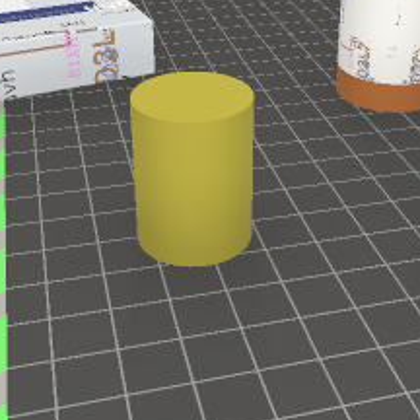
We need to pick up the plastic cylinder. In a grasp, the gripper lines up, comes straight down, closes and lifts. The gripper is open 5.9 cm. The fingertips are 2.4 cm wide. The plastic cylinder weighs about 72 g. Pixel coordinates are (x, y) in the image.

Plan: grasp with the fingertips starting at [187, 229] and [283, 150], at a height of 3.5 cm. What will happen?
A finger catches its edge, and pushes it aside.
